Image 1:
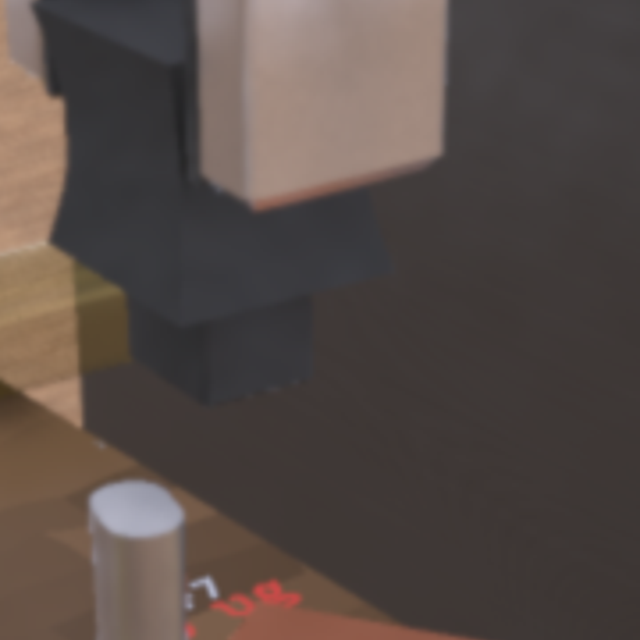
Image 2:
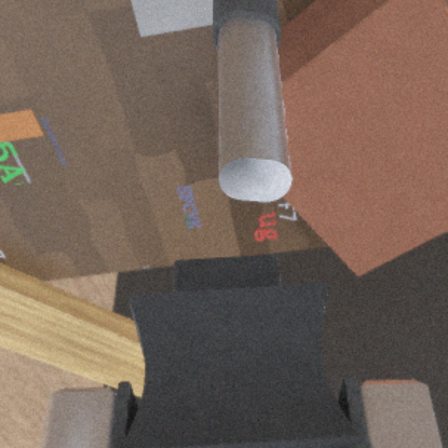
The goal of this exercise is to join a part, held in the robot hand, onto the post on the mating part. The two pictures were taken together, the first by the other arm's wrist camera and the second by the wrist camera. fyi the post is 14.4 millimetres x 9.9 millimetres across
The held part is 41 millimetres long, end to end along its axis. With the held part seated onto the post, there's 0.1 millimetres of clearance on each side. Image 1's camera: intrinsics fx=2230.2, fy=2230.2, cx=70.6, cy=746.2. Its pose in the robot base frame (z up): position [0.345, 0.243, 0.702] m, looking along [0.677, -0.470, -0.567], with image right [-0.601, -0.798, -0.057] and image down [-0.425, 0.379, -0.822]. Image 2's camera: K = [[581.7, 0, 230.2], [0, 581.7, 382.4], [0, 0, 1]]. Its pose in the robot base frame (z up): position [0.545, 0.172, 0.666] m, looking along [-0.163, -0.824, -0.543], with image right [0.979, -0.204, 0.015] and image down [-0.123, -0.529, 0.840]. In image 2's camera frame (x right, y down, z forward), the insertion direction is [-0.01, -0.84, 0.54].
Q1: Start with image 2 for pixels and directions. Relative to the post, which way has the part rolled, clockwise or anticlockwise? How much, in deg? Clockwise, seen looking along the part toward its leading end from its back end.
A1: anticlockwise, 8°
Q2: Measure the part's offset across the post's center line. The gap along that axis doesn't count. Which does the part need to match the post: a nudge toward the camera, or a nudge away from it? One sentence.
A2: It needs a nudge toward the camera.
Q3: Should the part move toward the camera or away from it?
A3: toward
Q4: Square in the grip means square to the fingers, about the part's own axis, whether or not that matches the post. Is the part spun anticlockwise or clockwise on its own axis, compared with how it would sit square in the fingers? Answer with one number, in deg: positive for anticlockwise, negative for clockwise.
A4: 0
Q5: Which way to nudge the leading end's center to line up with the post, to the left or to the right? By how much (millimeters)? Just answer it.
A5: right, 6.3 mm
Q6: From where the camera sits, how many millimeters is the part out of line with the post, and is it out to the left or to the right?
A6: 6.3 mm, to the left
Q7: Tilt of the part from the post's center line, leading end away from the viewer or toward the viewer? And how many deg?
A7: 0°
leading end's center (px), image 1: [219, 367]
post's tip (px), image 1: [136, 508]
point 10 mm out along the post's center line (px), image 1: [133, 434]
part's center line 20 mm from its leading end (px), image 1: [213, 199]
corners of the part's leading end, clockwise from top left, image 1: [126, 355], [233, 328], [316, 379], [205, 409]
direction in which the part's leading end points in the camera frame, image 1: [0.07, 0.84, 0.53]
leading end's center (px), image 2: [226, 283]
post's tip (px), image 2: [255, 180]
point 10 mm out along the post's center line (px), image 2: [257, 215]
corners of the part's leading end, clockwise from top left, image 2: [172, 258], [277, 252], [274, 305], [180, 310]
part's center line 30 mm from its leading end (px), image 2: [236, 420]
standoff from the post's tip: 18.9 mm
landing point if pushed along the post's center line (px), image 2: [225, 215]
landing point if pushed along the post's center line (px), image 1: [222, 511]
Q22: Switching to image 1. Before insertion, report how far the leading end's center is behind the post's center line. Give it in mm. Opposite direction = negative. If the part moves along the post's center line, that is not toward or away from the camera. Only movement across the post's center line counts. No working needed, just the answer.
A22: -1.4
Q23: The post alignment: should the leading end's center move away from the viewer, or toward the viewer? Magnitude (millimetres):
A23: away, 1.4 mm
